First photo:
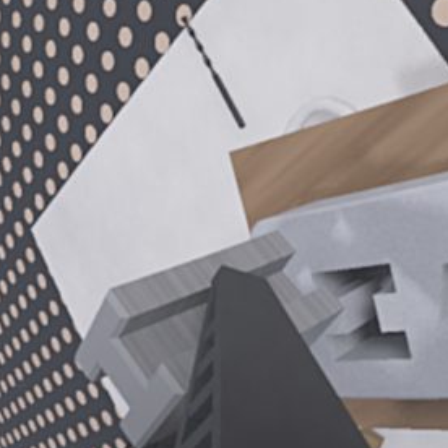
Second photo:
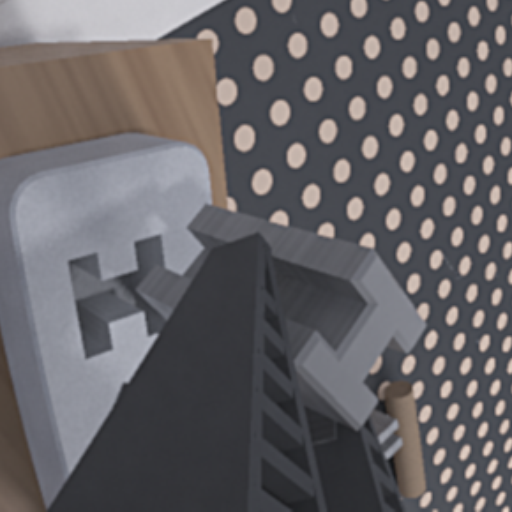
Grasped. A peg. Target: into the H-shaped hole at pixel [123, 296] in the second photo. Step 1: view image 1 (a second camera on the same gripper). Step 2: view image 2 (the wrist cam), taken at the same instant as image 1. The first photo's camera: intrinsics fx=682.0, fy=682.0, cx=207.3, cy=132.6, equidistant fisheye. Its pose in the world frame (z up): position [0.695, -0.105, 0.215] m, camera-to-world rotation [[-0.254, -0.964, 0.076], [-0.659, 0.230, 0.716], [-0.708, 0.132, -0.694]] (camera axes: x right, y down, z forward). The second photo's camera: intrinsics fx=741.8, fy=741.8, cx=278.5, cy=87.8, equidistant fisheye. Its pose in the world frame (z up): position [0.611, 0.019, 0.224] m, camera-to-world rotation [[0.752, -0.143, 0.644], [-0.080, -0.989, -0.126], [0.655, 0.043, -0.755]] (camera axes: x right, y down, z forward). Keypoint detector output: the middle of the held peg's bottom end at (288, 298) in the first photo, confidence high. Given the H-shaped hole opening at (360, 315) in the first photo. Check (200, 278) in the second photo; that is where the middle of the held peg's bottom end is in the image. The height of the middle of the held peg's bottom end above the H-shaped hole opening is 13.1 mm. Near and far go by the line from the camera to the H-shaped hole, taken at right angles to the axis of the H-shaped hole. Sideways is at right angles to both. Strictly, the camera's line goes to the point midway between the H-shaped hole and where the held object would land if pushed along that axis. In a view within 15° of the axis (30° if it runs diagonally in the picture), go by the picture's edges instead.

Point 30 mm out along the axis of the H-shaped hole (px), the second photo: (227, 351)
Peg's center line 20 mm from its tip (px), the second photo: (281, 311)
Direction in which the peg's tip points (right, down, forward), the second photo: [-0.66, -0.04, 0.75]
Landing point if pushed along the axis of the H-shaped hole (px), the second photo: (158, 260)
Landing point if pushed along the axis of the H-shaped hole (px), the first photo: (331, 277)
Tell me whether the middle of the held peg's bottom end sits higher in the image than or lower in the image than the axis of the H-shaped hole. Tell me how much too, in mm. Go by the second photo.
8.5 mm higher
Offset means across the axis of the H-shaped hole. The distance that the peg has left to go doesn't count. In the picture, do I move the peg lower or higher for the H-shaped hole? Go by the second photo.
Move it lower in the picture.
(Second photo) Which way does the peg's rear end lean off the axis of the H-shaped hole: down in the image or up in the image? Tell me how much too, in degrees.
0 deg
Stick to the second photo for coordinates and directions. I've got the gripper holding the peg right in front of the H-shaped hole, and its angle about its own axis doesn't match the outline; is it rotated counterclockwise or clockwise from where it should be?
It's rotated 35° counterclockwise from where it should be.
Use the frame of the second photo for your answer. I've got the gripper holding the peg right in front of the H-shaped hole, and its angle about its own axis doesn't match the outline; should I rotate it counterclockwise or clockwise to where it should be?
Rotate it 35° clockwise.
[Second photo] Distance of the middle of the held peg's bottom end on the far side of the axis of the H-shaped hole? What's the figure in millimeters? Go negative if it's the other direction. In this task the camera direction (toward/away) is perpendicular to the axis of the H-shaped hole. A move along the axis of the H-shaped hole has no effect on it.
+3.3
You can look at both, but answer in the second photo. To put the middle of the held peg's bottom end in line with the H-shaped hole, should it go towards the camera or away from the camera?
Towards
